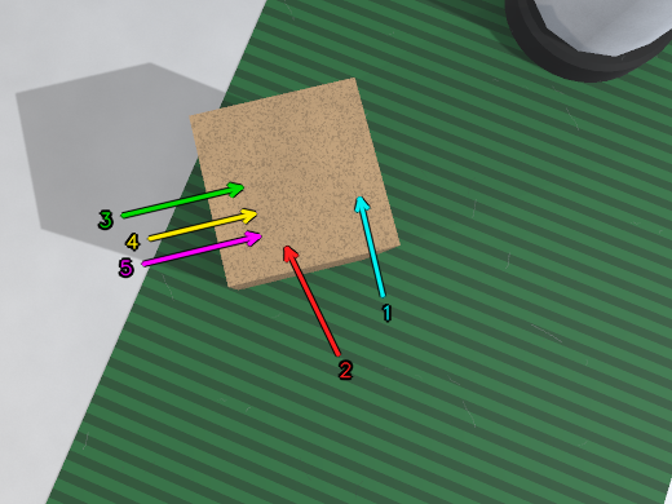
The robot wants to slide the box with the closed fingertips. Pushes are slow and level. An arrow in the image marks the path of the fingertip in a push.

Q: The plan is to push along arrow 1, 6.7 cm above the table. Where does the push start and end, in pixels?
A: From (382, 295) to (359, 199)

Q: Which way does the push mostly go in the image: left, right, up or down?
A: up

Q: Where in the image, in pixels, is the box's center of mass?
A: (288, 197)

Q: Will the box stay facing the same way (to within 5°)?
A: No
